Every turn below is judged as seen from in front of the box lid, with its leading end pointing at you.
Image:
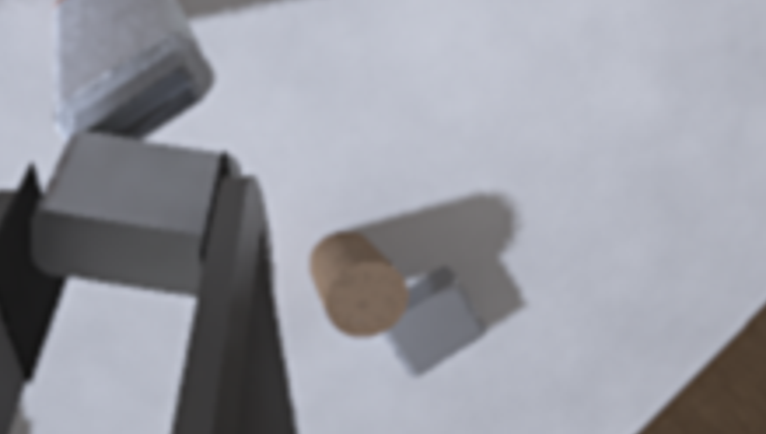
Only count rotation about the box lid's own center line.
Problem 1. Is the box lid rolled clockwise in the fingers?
no
